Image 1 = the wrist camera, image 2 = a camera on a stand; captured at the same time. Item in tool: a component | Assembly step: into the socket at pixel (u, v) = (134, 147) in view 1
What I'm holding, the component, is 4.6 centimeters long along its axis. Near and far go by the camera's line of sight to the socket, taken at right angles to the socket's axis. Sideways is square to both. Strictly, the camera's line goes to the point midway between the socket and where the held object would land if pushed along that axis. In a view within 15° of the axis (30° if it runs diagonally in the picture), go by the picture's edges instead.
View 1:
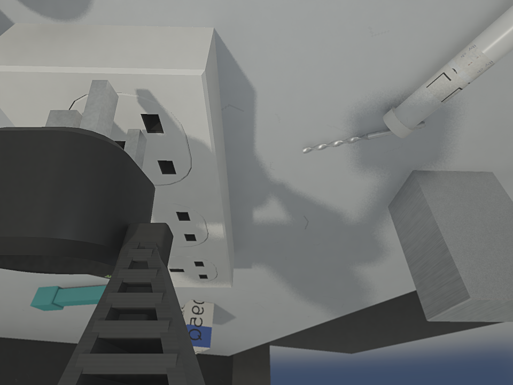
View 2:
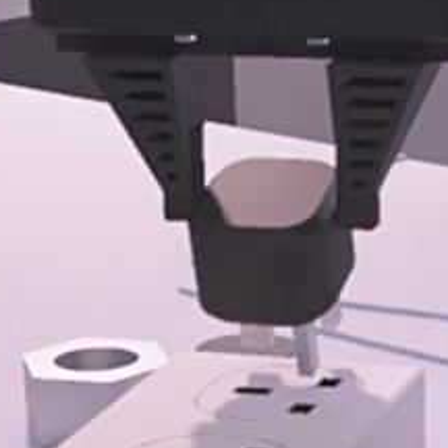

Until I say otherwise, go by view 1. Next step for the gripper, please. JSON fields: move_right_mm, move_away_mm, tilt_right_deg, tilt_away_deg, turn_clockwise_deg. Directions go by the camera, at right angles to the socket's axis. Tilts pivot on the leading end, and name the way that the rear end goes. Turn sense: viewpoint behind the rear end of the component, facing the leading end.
{"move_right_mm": 15.5, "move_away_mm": 13.3, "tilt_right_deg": -10, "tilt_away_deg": -13, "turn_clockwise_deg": 1}
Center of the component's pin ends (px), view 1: (92, 113)
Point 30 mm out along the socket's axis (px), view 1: (109, 214)
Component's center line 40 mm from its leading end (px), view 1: (59, 243)
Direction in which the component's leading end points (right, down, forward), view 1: [0.00, -0.93, 0.37]
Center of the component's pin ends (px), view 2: (286, 346)
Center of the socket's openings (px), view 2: (280, 392)
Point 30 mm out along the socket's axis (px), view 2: (276, 278)
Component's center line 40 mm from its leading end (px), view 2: (268, 211)
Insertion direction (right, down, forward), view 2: [0.03, 0.93, 0.35]
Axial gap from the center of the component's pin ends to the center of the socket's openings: 6.2 mm
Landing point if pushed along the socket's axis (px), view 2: (286, 369)
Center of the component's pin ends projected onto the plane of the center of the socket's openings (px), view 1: (99, 100)
